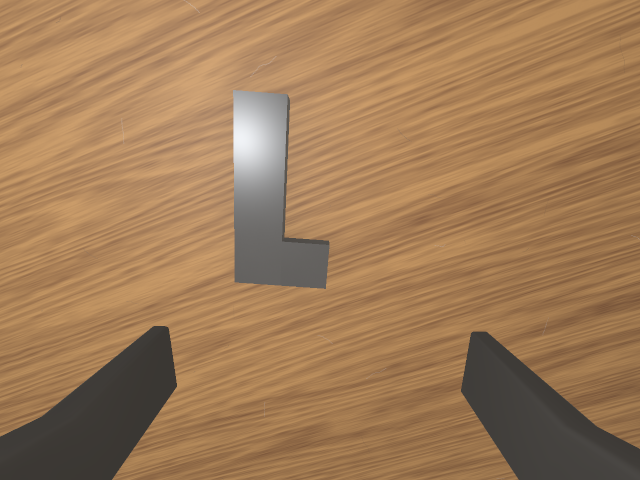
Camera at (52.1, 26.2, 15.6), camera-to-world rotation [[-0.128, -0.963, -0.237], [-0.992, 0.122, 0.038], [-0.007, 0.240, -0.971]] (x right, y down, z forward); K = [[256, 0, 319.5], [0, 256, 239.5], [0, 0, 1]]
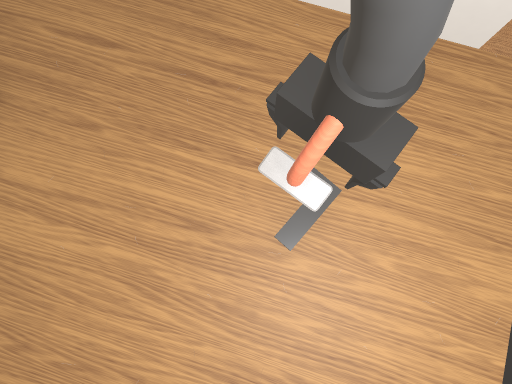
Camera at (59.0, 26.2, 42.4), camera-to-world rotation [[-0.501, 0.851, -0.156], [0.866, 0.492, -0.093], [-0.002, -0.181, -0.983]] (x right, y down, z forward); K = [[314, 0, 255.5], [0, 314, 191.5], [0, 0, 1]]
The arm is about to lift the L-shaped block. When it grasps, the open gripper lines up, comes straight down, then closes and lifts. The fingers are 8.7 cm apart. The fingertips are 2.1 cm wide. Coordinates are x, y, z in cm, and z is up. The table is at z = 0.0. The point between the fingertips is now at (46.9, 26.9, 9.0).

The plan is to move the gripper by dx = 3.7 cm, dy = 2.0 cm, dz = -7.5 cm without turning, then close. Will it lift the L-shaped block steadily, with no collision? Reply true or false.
false

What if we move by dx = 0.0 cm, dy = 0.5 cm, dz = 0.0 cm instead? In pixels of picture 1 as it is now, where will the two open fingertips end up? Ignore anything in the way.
(158, 359) and (449, 364)

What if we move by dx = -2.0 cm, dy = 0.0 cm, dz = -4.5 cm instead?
(236, 329) and (414, 332)

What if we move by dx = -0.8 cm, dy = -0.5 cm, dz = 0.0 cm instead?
(196, 379) and (482, 384)

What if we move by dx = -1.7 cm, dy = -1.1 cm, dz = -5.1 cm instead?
(260, 315) and (433, 318)

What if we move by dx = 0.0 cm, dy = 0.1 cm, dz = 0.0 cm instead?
(170, 358) and (463, 363)

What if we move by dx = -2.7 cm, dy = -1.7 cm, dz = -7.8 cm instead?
(282, 306) and (424, 308)

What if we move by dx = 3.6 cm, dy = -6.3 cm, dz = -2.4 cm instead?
(361, 202) and (613, 206)
